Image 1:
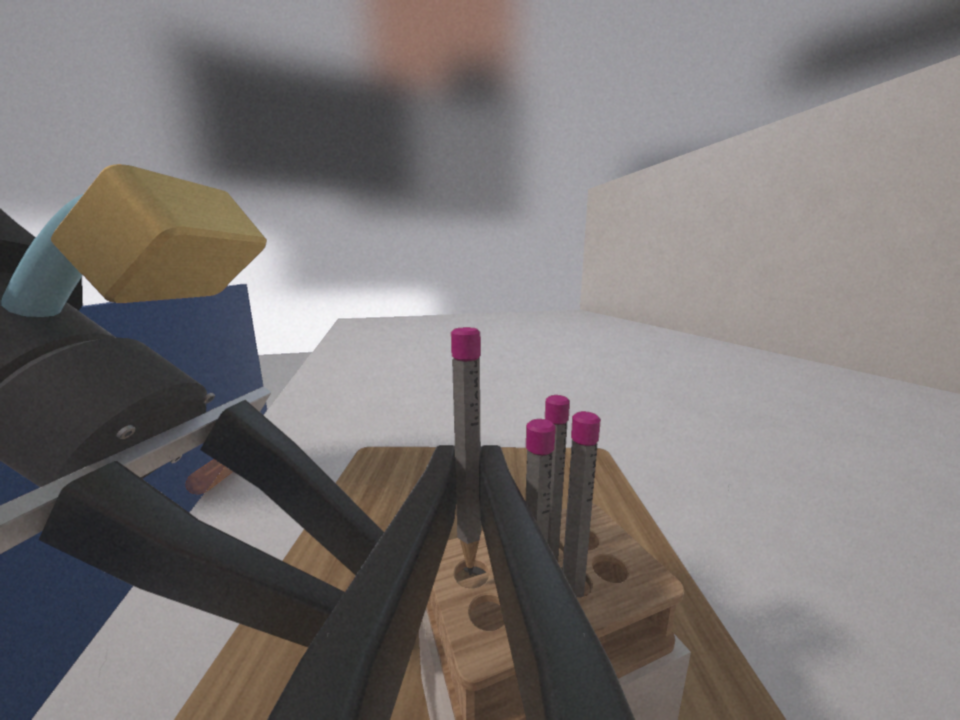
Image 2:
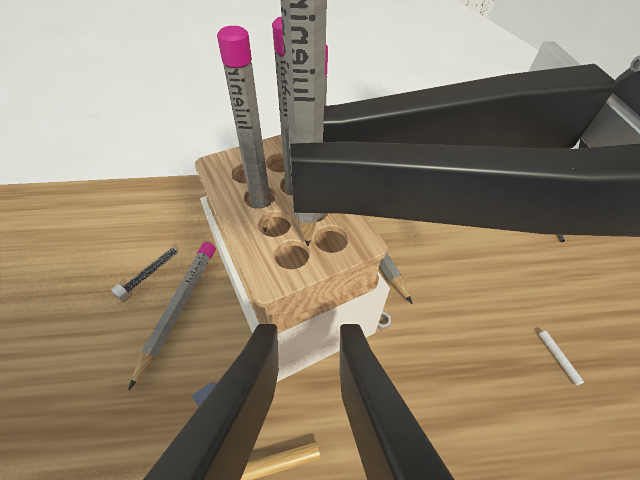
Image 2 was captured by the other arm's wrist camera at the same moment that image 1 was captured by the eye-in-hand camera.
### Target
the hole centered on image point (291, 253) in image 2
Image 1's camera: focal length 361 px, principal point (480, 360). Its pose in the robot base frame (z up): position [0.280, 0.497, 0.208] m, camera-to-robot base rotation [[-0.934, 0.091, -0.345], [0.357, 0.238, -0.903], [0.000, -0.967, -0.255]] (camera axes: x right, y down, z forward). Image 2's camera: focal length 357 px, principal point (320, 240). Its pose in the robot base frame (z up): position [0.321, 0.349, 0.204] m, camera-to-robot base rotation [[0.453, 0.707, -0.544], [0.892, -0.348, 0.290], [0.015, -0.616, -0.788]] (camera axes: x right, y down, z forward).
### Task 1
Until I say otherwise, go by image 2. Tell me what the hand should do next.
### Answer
Move the gripped pencil 6.7 mm left. Then push it straight in.
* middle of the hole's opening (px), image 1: (472, 572)
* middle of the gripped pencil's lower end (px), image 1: (470, 574)
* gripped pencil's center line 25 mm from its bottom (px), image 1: (469, 521)
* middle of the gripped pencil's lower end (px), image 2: (307, 245)
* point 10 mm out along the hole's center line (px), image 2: (290, 239)
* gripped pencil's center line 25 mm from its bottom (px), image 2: (307, 202)
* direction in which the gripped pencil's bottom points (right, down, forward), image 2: [-0.02, 0.61, 0.79]
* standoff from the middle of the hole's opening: 5.8 mm
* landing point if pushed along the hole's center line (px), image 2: (307, 253)
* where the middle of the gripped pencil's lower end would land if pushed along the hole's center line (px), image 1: (470, 586)
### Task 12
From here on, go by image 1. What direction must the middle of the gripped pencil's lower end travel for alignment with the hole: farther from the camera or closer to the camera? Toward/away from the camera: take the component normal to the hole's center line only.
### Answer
farther
